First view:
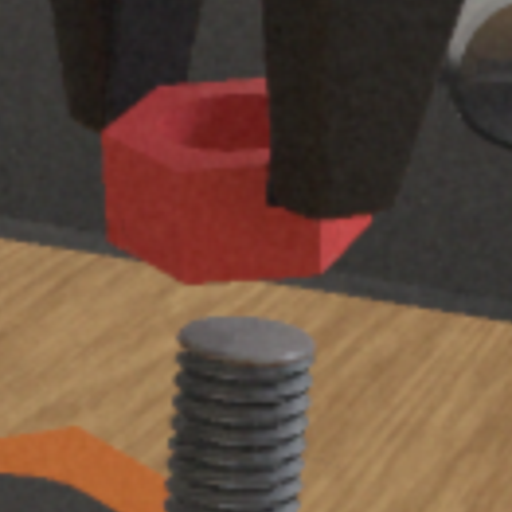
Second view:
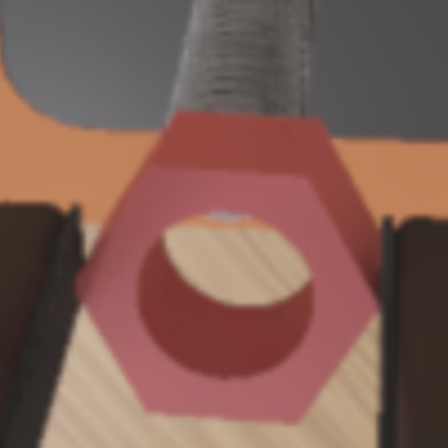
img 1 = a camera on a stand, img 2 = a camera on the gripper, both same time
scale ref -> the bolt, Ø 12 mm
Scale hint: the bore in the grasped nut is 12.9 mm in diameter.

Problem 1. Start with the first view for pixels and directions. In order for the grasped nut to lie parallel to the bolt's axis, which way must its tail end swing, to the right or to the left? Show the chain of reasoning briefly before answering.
Leading end at [239, 234]
10 mm back along its center line: [236, 124]
If it were straight, that would be at [249, 119]
The difference has a component of 12.8 px to the left
At about 12.16 px/mm, that's 12.8 / 12.16 = 1.1 mm
Its tail end leans asin(1.1 / 10) = 6° that way, so its leading end points to the right
So: right
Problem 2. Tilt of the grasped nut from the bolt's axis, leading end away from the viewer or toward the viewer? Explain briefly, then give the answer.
If it were straight, the grasped nut would be seen about 75° from end-on
It's seen about 66° from end-on
Its tail end leans 75 - 66 = 9° toward the viewer, so its leading end points away from the viewer
So: away
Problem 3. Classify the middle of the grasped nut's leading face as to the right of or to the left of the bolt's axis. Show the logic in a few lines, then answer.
Leading end at [239, 234], bolt at [246, 335]
Gap along the axis ≈ 8.3 mm
Pushed straight on, it lands at [231, 328]
Its miss has a component of 16.3 px to the left
Scale that way ≈ 11.85 px/mm
Offset = 16.3 / 11.85 = 1.4 mm
So: left
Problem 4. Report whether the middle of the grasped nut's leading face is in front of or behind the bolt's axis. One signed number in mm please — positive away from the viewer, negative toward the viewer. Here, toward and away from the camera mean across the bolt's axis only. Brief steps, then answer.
The first view: leading end at [239, 234], bolt at [246, 335]
The second view: leading end at [245, 229], bolt at [228, 165]
Let g be the gap along the axis, d the offset away from the first view's camera, and s the offset to the right in the first view
s ≈ -1.4 mm
In the first view it looks 8.4 mm out along the axis: 0.95 g + 0.3 d = 8.4
In the second view it looks 2.1 mm across the axis (right is positive): 0.86 d - 0.5 s = 2.1
Solving: g = 8.3 mm, d = 1.6 mm
So: 1.6
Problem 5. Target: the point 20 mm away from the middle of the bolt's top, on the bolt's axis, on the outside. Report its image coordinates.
[267, 104]
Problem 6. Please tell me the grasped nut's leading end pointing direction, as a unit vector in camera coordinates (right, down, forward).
[0.09, 0.89, 0.44]
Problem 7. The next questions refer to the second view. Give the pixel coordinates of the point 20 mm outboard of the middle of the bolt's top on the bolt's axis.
[200, 334]
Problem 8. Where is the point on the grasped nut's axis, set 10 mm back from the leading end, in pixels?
[225, 296]
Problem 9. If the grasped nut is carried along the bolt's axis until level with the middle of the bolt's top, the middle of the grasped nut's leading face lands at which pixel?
[254, 165]
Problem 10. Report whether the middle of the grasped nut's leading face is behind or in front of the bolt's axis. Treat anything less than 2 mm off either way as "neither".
neither
